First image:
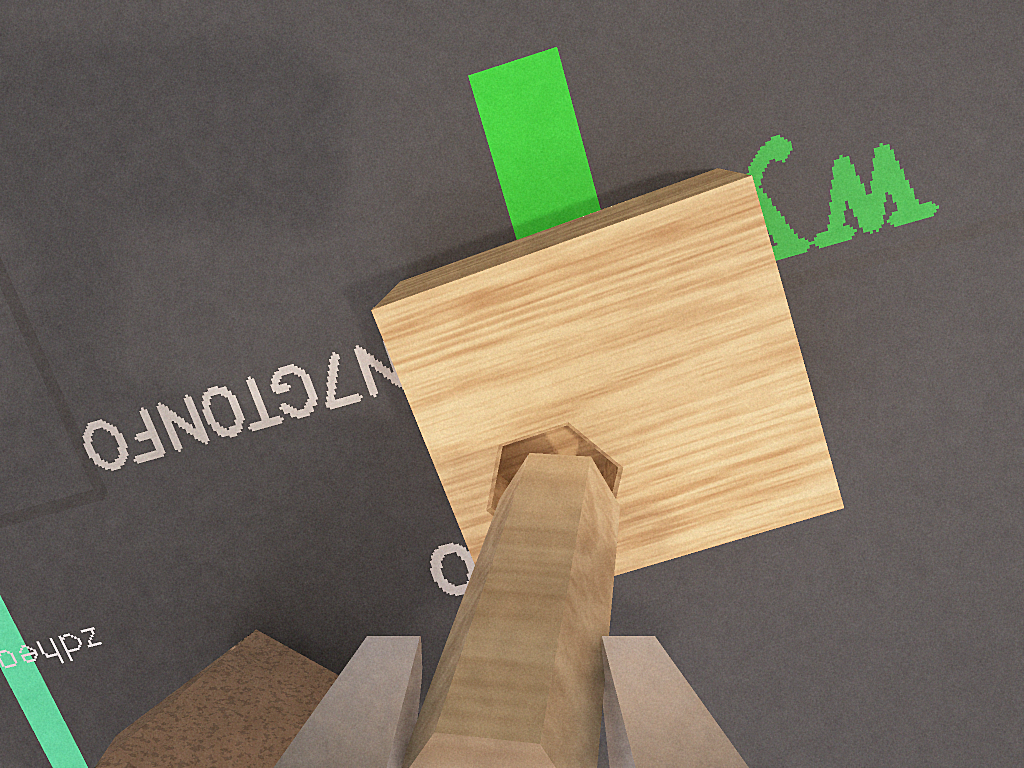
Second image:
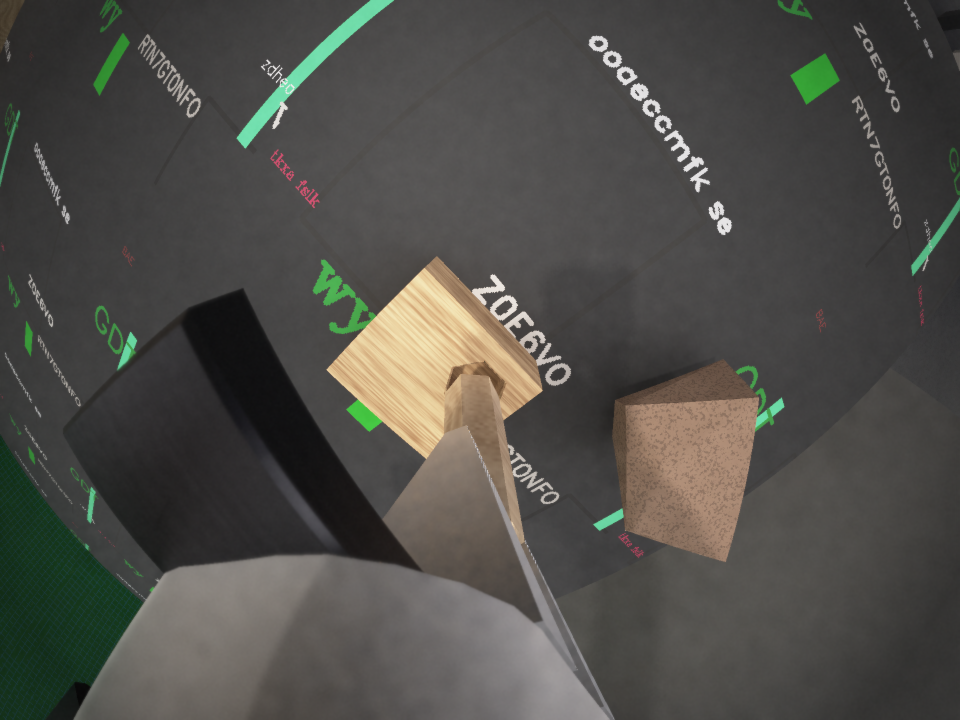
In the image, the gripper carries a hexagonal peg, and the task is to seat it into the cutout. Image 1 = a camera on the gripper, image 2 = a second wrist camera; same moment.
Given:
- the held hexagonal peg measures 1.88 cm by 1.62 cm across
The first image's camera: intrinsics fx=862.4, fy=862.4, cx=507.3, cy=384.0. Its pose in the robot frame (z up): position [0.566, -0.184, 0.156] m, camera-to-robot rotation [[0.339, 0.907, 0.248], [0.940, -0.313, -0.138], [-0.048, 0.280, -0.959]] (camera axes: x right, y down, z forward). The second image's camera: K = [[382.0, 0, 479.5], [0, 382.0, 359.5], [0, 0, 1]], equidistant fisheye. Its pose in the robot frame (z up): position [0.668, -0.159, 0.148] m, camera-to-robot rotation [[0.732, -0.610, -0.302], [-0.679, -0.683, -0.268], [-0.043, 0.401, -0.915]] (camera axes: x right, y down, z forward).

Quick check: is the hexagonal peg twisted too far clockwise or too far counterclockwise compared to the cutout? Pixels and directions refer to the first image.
clockwise
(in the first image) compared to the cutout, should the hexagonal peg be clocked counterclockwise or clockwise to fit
counterclockwise
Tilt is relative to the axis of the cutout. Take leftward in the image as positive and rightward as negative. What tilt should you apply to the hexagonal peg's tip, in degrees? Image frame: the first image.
7°
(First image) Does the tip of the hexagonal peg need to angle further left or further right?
Further left
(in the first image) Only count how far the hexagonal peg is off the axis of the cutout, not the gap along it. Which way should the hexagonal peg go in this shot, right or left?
It should go left.
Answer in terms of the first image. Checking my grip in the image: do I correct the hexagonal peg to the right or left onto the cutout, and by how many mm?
Left, 0.8 mm
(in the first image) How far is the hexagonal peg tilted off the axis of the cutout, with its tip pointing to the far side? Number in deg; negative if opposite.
-3
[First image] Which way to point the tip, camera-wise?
Away from the camera.
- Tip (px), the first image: (559, 502)
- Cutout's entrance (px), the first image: (554, 489)
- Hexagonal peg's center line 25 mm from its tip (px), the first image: (538, 593)
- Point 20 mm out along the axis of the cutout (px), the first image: (554, 546)
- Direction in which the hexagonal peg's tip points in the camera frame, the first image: [0.16, -0.34, 0.93]
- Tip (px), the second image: (472, 395)
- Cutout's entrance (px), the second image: (474, 388)
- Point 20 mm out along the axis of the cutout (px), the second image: (471, 418)
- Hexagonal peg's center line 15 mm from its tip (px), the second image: (474, 421)
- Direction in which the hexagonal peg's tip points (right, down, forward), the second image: [-0.06, -0.47, 0.88]
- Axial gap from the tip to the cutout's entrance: 5.8 mm
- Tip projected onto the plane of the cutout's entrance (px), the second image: (473, 387)
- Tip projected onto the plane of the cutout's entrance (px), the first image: (559, 487)
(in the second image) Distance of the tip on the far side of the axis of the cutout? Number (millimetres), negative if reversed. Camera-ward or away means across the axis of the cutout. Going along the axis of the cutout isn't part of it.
-0.6
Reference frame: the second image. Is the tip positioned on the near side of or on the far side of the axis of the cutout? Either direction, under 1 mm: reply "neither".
neither
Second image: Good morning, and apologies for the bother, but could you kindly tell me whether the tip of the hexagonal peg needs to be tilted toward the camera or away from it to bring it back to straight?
Away
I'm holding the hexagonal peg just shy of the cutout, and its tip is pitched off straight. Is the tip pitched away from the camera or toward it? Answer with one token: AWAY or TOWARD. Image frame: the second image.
TOWARD
